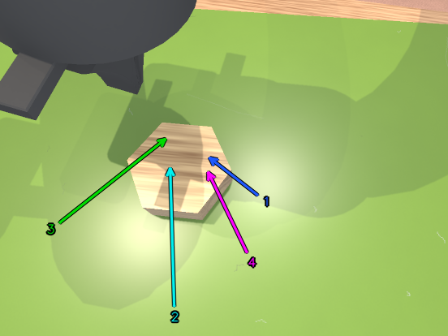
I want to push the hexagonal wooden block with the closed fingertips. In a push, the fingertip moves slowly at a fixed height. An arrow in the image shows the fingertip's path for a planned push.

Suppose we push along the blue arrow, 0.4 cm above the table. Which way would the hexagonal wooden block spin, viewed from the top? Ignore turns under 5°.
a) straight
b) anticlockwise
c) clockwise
b
